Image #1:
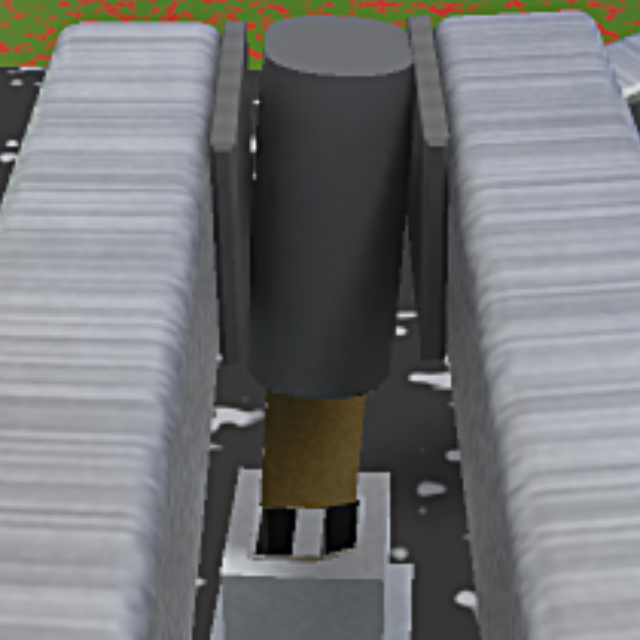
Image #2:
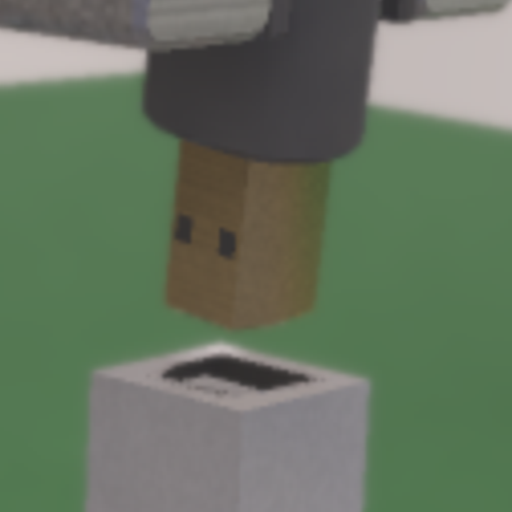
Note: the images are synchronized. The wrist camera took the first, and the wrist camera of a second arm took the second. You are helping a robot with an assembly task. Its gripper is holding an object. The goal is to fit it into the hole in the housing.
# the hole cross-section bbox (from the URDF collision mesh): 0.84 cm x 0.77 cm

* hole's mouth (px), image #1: (308, 522)
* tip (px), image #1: (307, 483)
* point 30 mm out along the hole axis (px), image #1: (301, 217)
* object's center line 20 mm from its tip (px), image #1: (324, 263)
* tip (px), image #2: (232, 307)
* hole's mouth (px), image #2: (231, 375)
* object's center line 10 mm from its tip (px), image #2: (247, 161)
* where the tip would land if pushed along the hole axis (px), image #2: (228, 375)
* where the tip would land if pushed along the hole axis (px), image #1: (308, 523)
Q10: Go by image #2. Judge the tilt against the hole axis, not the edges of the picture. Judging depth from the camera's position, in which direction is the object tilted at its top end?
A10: Toward the camera's position
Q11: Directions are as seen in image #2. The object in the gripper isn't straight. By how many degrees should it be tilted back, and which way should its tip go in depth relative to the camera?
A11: 8.2°, tip toward the camera
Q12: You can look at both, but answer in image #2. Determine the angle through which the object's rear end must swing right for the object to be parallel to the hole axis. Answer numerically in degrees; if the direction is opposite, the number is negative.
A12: -3.4
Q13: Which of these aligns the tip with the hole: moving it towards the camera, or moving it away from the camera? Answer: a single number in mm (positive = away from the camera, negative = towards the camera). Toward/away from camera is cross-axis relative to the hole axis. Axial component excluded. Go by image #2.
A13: -0.1
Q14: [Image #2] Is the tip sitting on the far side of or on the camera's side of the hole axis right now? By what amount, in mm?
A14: 0.1 mm to the far side
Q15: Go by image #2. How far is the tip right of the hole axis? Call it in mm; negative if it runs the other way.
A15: -0.1
